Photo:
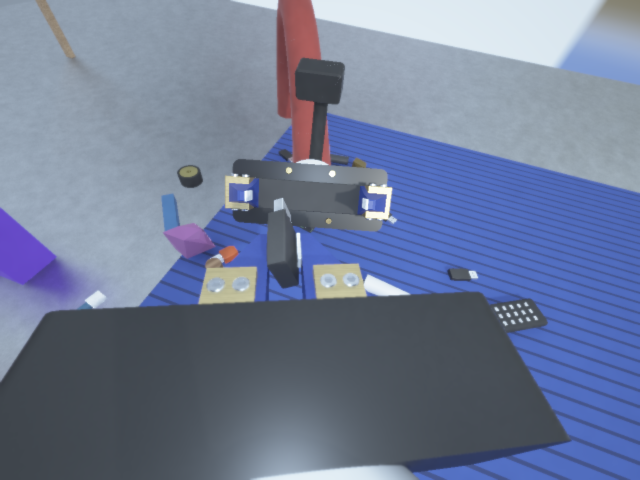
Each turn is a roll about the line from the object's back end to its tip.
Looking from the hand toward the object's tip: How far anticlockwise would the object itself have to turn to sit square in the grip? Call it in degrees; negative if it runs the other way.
-19.5
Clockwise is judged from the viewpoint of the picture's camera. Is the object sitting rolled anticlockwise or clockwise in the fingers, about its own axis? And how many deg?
anticlockwise, 19.5°
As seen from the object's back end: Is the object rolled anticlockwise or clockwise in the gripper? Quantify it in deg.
anticlockwise, 19.5°
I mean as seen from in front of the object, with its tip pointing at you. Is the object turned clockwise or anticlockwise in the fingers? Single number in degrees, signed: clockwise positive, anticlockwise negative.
19.5
